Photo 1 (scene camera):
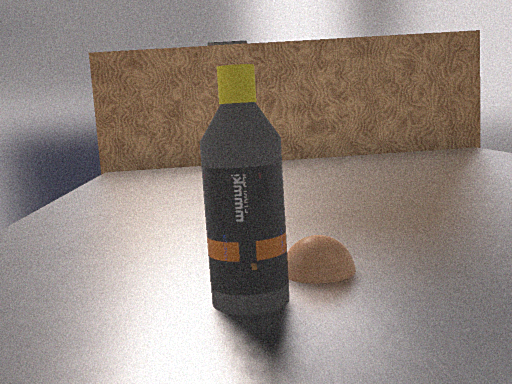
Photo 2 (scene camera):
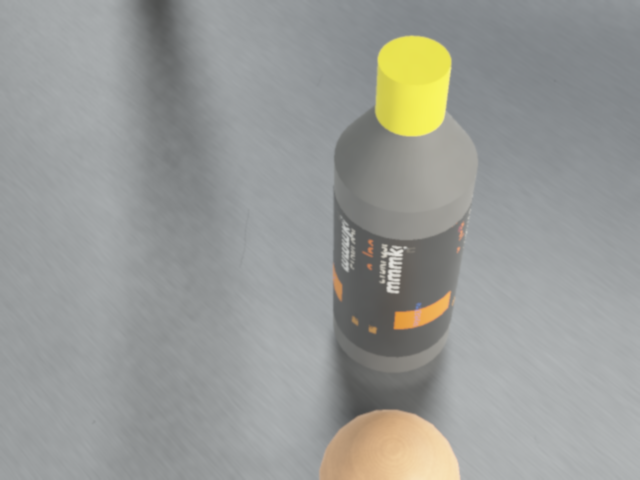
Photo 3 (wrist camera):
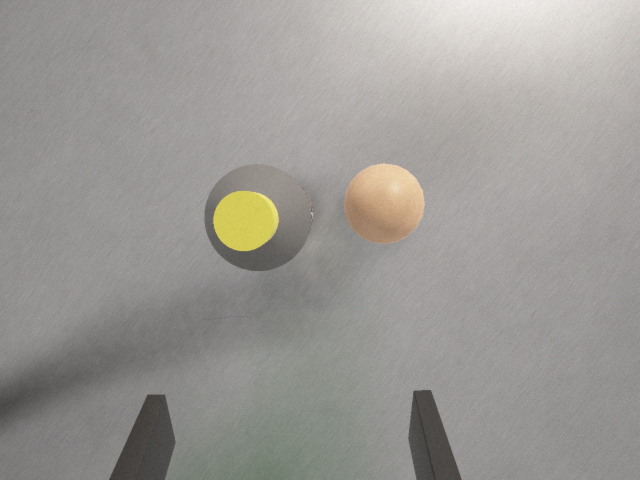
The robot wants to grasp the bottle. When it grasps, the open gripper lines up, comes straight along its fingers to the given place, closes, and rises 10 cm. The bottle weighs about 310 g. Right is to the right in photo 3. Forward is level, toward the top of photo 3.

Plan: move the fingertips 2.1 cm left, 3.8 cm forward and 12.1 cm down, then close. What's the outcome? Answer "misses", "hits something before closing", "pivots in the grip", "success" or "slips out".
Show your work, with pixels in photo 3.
Open fingertips: [196, 254] and [331, 253]
Their height above the table: 14.5 cm
Way in: clear.
The fingers overlap it by 1.0 cm from their tips.
They meet a corner or a slope.
That's too steep for friction to hold.
Answer: slips out

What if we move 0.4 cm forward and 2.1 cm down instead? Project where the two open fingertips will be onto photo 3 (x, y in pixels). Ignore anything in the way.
[188, 382] and [399, 378]

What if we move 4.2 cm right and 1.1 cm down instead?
[310, 405] and [534, 401]
